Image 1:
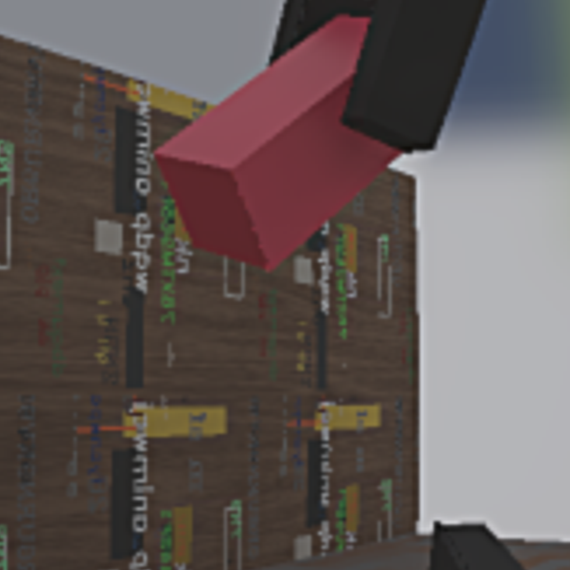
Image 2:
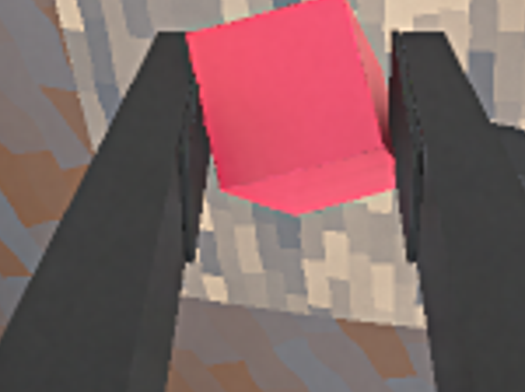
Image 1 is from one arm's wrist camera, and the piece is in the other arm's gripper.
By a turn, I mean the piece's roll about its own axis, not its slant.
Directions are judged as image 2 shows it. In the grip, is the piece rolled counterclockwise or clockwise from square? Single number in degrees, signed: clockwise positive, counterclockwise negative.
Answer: -13.7

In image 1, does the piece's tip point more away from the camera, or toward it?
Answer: Toward

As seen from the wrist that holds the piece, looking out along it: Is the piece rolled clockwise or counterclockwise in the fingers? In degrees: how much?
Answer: Counterclockwise, 13.7°

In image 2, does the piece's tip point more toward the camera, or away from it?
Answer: Away
